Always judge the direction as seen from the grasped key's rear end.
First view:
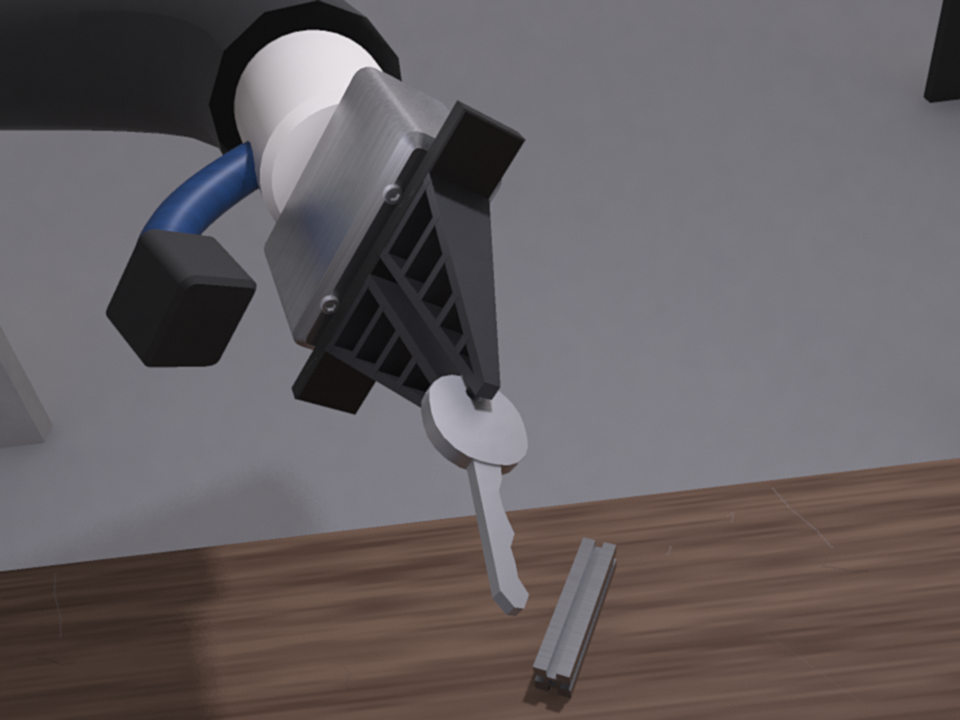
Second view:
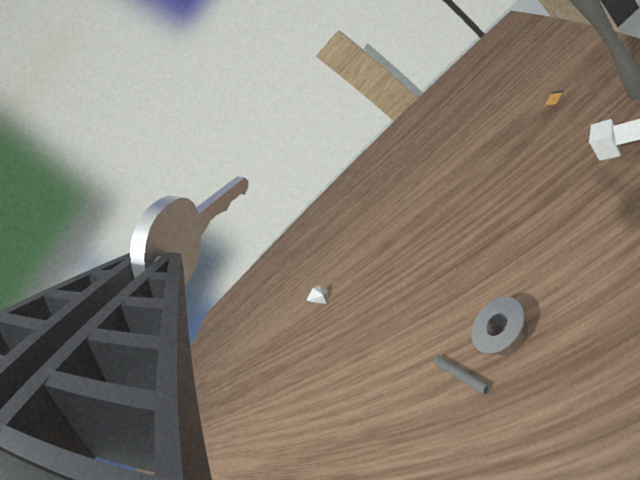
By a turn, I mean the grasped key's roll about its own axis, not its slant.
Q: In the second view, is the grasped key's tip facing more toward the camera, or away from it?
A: Away
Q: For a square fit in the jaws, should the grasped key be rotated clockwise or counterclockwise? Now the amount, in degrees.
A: 5 degrees counterclockwise
